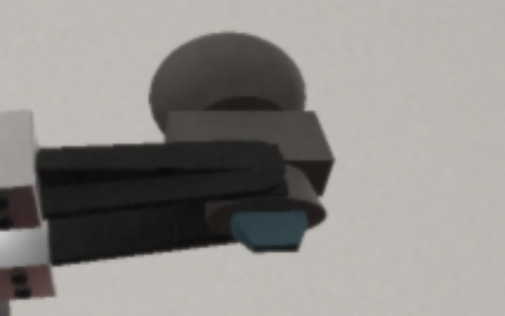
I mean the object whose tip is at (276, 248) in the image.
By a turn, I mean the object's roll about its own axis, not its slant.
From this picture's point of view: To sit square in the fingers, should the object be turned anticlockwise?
Yes
